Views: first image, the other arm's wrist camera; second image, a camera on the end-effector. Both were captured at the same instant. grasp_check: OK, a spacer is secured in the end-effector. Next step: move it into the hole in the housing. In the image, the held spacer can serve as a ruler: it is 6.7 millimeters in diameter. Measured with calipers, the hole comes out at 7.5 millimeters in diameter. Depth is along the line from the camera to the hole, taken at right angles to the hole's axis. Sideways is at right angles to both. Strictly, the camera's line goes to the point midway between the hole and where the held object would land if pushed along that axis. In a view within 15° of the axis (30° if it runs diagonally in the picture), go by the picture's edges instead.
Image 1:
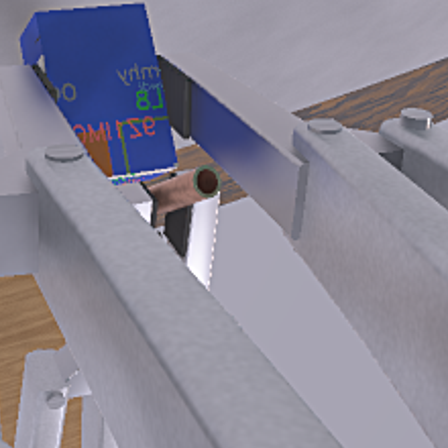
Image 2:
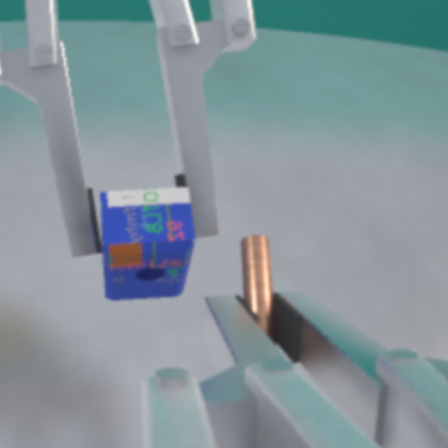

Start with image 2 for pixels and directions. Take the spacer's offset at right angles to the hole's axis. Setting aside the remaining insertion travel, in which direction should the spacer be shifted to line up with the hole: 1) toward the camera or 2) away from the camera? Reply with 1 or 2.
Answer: 2
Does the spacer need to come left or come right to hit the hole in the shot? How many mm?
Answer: Left, 25 mm
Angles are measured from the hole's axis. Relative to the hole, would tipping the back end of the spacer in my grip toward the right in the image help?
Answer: Yes
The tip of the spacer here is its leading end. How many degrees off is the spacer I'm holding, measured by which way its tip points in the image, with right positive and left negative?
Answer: 5.6°
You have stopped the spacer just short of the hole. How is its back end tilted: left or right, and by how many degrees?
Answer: Left, 5.6°
